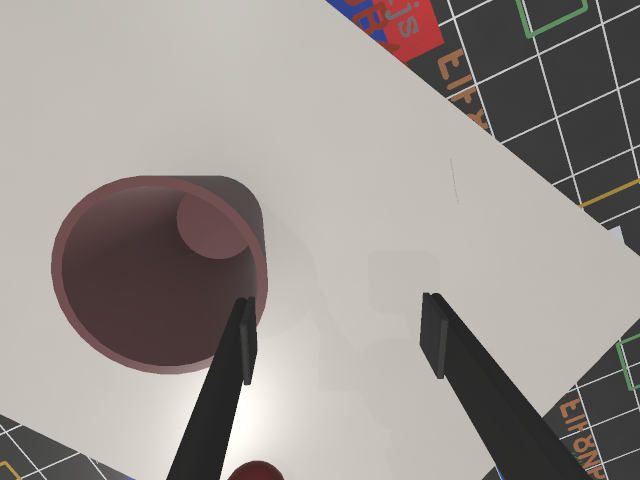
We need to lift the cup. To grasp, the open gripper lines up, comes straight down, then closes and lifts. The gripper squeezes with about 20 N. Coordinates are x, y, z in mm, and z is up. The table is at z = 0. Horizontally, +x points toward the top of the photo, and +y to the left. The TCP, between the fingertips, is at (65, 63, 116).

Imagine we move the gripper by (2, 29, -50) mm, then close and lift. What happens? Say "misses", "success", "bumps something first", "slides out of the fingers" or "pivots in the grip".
success
